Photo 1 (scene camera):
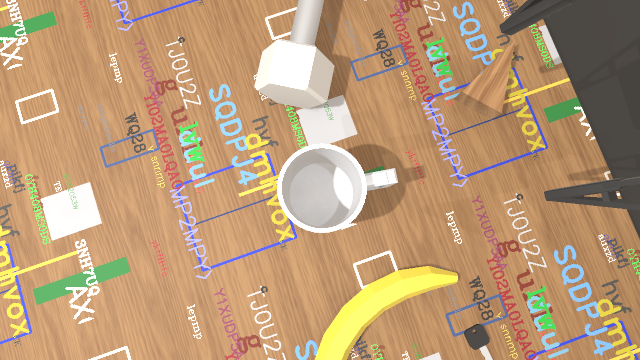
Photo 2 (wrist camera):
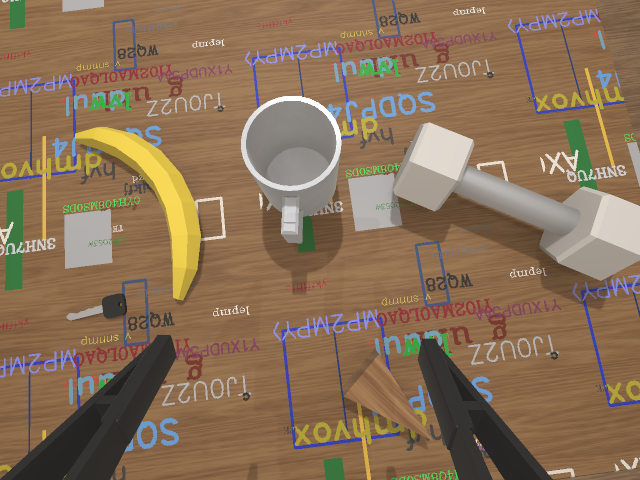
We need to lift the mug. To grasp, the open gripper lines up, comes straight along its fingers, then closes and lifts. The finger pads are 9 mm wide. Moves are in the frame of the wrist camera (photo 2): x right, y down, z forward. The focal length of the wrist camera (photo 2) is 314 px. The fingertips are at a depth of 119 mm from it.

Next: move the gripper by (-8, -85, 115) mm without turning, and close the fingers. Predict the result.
It's held firmly, and lifts cleanly.

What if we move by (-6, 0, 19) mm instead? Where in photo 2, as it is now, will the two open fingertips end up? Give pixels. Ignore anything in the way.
(181, 331) and (392, 334)
